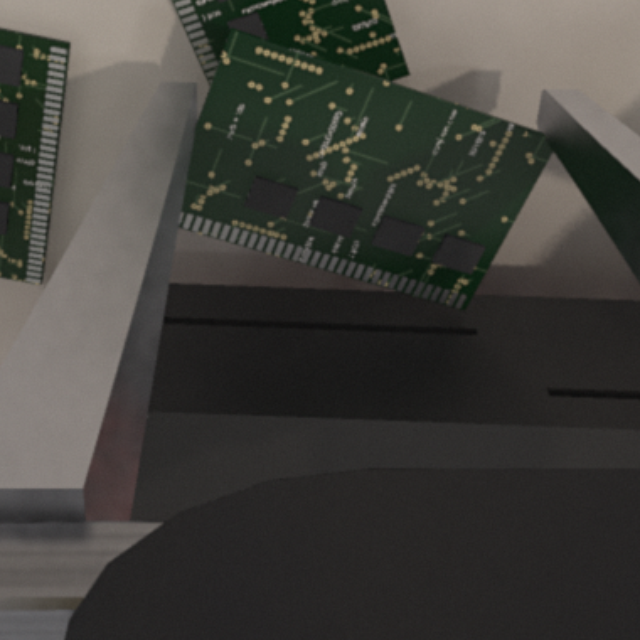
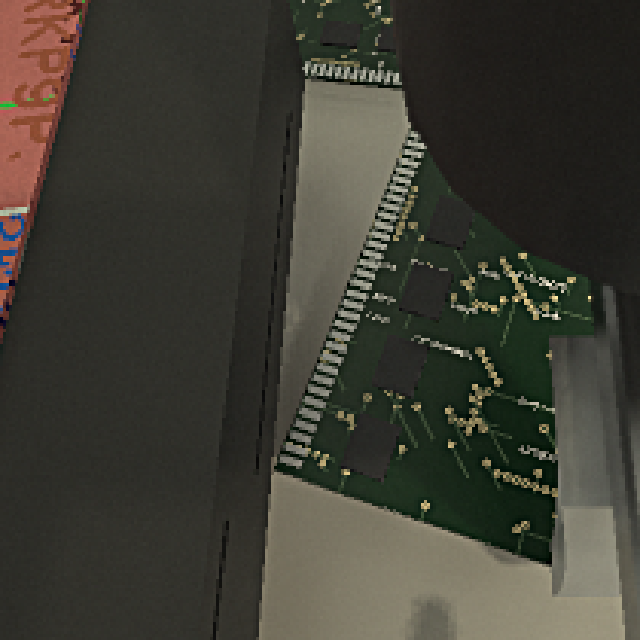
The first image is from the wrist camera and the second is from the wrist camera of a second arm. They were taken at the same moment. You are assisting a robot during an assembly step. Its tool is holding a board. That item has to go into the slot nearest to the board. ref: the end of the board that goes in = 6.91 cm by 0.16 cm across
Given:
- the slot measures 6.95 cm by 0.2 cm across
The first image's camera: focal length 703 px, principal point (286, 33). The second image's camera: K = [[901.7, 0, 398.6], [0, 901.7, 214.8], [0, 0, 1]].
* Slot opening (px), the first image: (315, 325)
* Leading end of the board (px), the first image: (317, 266)
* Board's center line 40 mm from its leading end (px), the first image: (391, 105)
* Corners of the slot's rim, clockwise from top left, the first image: (158, 316), (471, 328), (474, 335), (156, 323)
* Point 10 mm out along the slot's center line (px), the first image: (317, 288)
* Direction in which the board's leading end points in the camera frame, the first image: [-0.35, 0.89, 0.31]
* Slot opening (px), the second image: (275, 271)
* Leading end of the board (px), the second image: (350, 279)
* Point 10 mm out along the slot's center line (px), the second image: (333, 270)
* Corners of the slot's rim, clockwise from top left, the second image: (288, 111), (290, 117), (258, 470), (255, 466)
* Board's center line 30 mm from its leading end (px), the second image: (517, 329)
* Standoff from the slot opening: 12.6 mm
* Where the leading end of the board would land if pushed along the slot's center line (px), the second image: (278, 281)
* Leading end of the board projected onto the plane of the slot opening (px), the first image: (314, 313)
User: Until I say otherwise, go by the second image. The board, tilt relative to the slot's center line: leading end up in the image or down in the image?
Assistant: Up
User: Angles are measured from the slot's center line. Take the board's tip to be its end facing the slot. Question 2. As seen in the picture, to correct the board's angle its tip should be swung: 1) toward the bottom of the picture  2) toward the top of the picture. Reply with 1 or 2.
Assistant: 1
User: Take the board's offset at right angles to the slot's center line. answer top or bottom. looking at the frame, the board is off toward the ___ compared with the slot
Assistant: bottom
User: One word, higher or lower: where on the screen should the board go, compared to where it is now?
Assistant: higher
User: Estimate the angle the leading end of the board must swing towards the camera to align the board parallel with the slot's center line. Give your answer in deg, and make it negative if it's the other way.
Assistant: 7.3
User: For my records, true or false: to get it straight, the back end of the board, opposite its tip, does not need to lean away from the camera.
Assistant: False
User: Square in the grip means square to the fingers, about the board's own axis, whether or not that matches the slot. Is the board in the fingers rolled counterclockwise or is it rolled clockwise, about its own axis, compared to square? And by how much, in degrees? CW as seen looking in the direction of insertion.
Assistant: Counterclockwise, 0.1 degrees
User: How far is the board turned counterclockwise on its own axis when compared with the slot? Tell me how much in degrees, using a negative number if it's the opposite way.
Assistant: 2.4
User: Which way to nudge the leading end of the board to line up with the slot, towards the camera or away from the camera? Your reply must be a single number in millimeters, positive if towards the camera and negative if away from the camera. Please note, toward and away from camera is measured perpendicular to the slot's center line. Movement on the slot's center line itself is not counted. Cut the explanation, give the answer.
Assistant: 3.2
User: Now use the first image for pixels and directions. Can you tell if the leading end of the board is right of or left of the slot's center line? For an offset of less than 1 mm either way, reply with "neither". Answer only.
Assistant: neither
